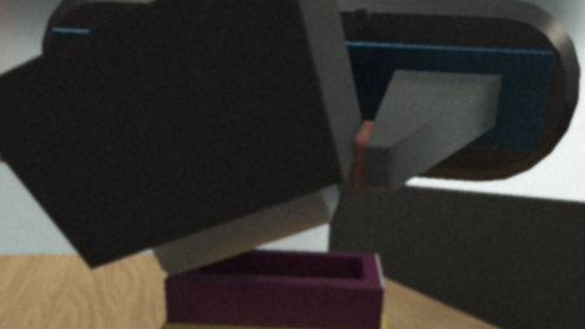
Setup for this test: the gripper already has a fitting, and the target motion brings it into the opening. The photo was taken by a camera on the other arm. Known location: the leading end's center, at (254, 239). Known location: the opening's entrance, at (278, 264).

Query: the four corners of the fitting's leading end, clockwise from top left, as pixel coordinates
(191, 252), (337, 202), (329, 223), (170, 276)

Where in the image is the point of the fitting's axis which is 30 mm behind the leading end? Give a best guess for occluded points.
(170, 50)

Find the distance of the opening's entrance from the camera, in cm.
11.6 cm

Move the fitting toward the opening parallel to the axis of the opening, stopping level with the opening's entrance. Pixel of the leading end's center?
(254, 277)

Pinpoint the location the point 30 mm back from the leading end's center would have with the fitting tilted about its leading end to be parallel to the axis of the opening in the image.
(253, 35)

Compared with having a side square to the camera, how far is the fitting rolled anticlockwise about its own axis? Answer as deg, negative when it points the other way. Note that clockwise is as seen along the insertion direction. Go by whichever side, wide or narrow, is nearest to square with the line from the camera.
-21

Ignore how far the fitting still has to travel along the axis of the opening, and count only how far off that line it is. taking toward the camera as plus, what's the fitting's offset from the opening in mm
+6 mm

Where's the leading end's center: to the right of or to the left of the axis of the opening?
left

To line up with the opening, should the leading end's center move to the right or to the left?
right

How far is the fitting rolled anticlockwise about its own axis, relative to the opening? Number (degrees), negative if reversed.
-8
